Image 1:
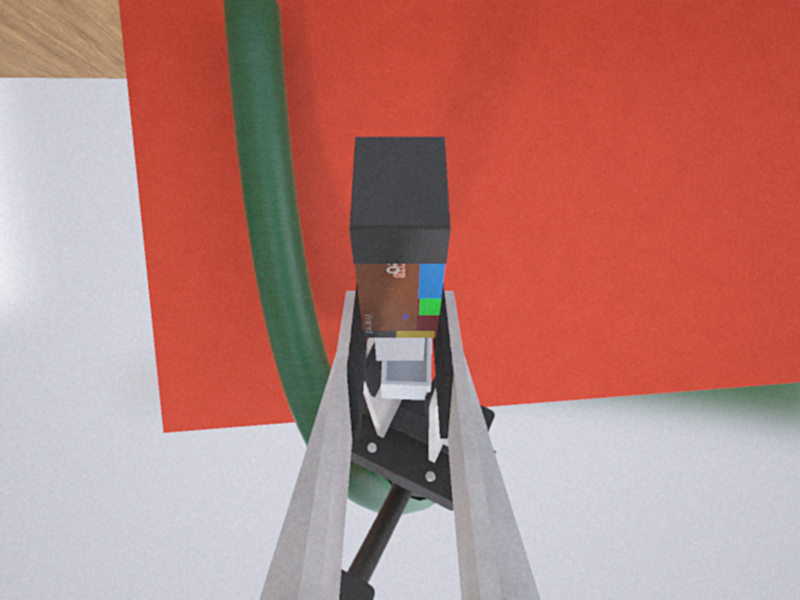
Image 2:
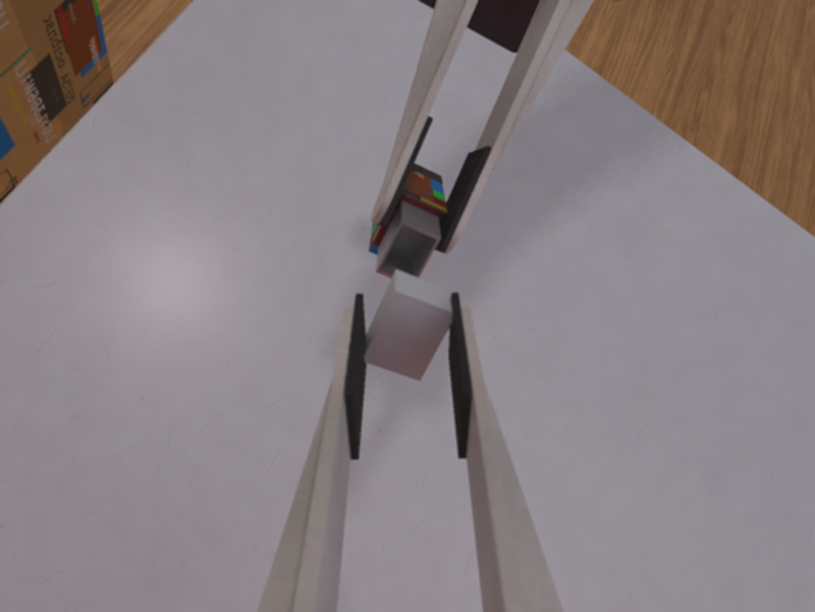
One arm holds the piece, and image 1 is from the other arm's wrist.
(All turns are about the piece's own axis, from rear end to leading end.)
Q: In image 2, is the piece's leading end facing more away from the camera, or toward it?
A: Away
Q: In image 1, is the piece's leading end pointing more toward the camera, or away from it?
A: Toward
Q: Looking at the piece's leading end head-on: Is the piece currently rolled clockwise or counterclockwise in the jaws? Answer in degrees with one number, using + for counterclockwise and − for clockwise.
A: 24
